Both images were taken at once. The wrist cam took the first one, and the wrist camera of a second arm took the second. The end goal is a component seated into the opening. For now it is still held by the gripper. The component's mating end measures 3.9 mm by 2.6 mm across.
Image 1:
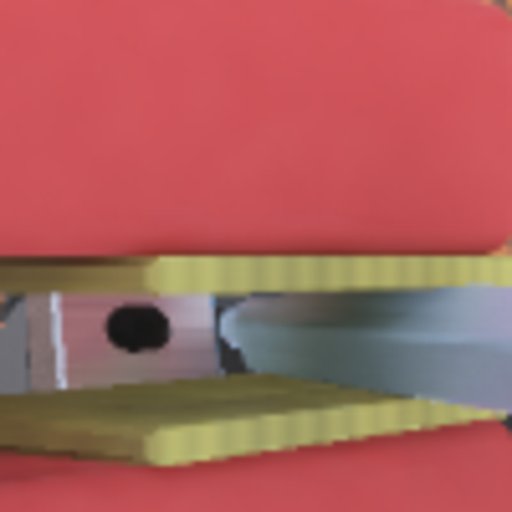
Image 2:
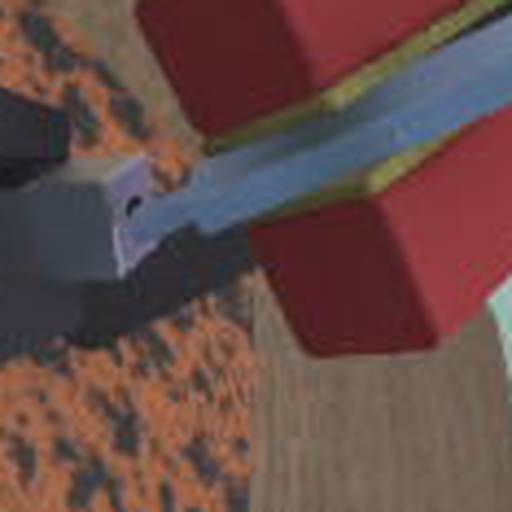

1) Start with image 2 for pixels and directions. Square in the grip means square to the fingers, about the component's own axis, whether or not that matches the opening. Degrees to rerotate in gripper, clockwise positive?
+22°
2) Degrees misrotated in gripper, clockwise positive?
-22°
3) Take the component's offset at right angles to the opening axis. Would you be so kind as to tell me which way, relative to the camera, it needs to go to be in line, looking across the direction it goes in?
Away from the camera
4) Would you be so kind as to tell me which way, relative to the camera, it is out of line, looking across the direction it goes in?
Toward the camera
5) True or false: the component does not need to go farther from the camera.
False
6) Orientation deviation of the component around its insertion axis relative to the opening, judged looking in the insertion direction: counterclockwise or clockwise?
counterclockwise
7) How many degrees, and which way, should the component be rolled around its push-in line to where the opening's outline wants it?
22° clockwise.
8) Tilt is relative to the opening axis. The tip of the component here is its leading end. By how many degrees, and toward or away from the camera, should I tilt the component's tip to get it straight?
7 degrees, toward the camera.
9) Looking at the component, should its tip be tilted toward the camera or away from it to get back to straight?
toward
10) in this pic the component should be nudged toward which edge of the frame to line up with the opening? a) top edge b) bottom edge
a
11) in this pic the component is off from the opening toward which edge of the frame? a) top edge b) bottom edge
b
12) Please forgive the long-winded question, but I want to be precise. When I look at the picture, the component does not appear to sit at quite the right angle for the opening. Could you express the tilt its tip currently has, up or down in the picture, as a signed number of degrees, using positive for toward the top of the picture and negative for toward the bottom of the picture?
-17°
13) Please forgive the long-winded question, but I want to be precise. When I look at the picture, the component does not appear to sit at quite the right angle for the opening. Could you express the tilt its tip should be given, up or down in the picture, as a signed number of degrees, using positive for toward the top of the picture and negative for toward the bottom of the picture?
+17°
